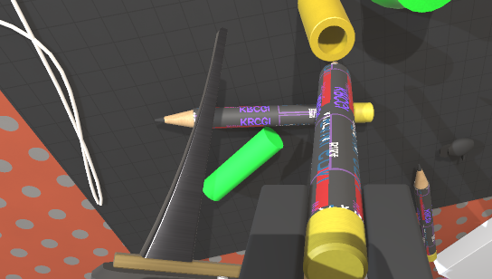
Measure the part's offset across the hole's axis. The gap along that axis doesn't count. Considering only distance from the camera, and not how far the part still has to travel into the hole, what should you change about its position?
Move it farther from the camera

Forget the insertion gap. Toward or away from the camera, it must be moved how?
Away from the camera

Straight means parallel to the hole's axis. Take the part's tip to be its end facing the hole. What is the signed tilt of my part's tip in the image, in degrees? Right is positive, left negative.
5.8°

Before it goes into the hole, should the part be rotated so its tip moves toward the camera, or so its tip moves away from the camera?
It should be rotated so its tip moves toward the camera.

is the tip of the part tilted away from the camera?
yes

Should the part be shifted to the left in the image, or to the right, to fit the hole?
It should be shifted to the right.

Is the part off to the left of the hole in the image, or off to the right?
It's off to the left.

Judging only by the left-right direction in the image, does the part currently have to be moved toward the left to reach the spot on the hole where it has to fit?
No
